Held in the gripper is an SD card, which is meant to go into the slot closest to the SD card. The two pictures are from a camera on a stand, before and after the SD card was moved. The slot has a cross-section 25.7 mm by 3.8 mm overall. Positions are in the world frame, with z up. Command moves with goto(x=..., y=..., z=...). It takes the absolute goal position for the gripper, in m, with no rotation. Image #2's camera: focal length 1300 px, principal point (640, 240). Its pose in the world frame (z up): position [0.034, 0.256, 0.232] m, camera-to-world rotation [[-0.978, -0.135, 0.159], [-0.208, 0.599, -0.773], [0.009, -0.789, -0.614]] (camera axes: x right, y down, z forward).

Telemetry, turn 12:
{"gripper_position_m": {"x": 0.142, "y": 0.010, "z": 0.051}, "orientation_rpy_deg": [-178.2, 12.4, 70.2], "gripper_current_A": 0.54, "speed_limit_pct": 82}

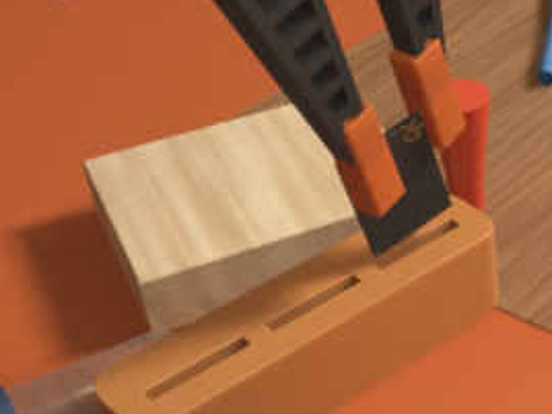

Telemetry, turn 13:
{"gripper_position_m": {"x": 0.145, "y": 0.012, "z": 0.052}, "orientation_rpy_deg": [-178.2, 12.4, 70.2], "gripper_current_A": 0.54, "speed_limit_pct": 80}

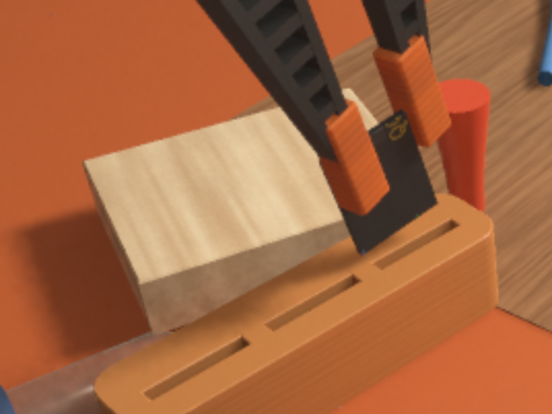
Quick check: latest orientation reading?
[-178.2, 12.4, 70.2]
